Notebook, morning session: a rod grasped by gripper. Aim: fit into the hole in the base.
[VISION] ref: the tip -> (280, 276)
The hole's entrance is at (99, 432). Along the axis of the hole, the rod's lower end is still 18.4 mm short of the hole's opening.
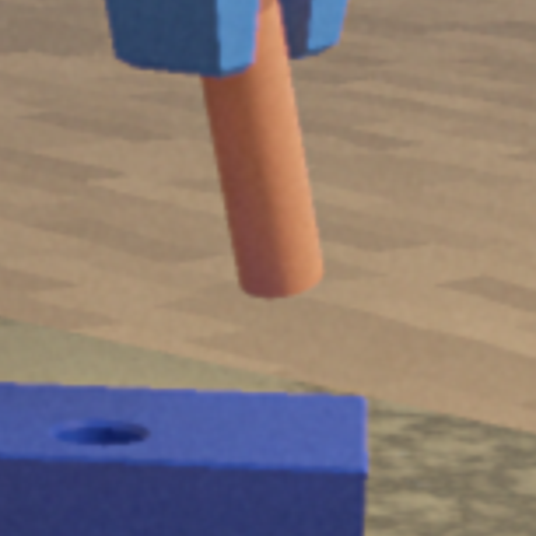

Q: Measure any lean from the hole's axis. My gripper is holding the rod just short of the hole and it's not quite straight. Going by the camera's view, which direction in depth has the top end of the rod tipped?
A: Toward the camera
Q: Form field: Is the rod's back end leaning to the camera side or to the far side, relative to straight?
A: The back end leans 17.8° to the camera side.
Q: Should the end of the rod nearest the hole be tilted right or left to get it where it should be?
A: left
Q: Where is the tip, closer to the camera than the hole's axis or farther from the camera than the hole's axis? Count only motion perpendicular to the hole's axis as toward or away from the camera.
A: farther
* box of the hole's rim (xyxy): [54, 420, 144, 444]
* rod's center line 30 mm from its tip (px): (245, 81)
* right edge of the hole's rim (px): (144, 433)
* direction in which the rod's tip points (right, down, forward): [0.23, 0.82, 0.53]
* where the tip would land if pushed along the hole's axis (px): (275, 407)
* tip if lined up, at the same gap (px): (102, 297)
